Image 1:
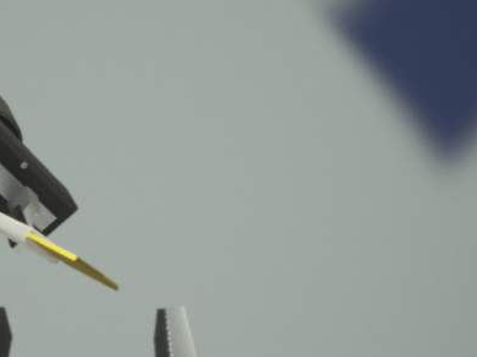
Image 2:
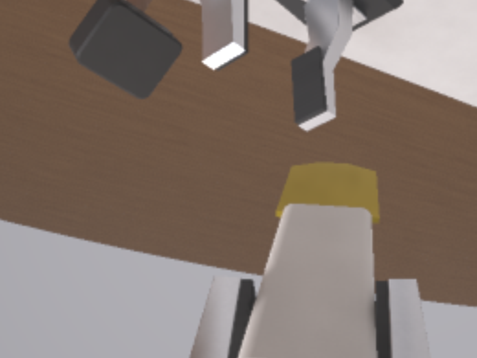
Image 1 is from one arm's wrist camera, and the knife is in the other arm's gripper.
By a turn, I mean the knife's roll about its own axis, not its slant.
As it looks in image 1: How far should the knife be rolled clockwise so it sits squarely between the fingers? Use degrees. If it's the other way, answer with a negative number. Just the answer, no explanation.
3.7
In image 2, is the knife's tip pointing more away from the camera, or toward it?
Away
